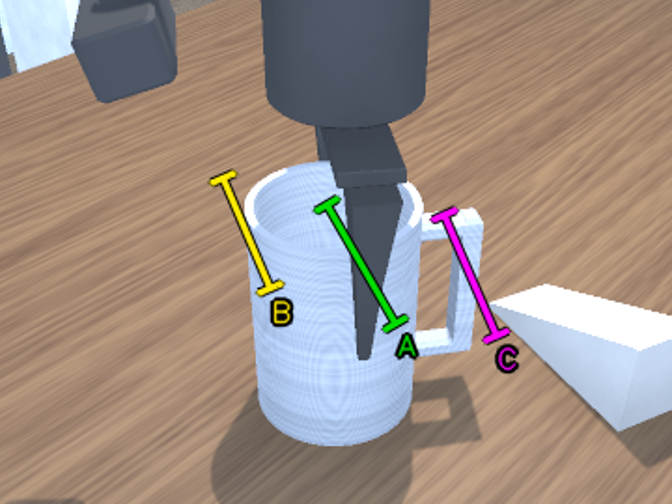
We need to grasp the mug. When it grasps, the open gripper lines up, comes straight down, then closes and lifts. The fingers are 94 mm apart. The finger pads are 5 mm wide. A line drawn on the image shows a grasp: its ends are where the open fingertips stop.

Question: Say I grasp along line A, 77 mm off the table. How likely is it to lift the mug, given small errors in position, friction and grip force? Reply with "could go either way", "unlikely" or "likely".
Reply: likely
